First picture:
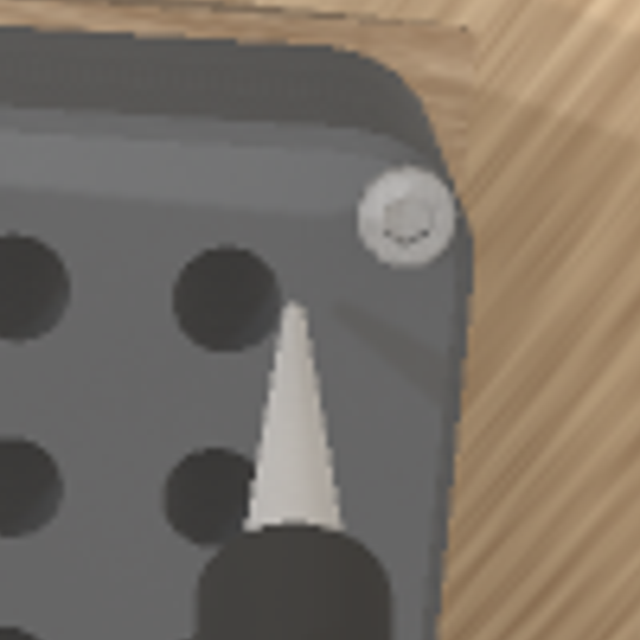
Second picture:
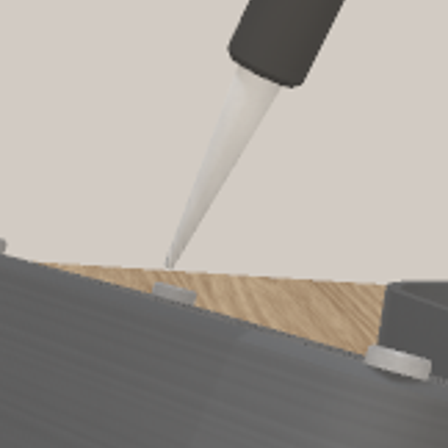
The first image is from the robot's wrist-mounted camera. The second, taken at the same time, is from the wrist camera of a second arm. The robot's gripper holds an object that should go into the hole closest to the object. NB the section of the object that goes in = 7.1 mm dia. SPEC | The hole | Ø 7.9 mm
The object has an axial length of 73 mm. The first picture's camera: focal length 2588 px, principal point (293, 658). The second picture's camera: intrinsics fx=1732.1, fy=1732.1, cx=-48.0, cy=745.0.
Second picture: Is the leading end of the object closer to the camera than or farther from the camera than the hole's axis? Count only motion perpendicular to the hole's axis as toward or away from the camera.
Farther
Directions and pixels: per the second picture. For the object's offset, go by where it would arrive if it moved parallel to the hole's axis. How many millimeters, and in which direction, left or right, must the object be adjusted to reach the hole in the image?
3.3 mm, left
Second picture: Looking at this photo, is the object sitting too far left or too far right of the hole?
It's sitting too far right.
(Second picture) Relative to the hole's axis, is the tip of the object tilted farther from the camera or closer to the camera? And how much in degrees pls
Farther, 14°
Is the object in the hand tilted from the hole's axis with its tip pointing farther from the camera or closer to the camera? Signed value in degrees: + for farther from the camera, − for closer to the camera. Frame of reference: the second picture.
+14
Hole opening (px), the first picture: (227, 300)
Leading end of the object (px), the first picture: (293, 312)
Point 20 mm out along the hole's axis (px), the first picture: (230, 387)
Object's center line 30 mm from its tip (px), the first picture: (293, 584)
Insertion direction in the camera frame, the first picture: [-0.04, -0.41, 0.91]
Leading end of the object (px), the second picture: (167, 267)
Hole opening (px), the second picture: (138, 291)
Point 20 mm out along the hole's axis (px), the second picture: (177, 155)
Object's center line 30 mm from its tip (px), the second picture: (260, 75)
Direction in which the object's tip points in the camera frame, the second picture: [-0.38, 0.77, 0.51]
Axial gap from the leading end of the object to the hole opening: 4.5 mm
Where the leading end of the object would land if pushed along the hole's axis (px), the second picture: (159, 296)
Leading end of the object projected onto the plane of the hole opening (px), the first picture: (291, 295)
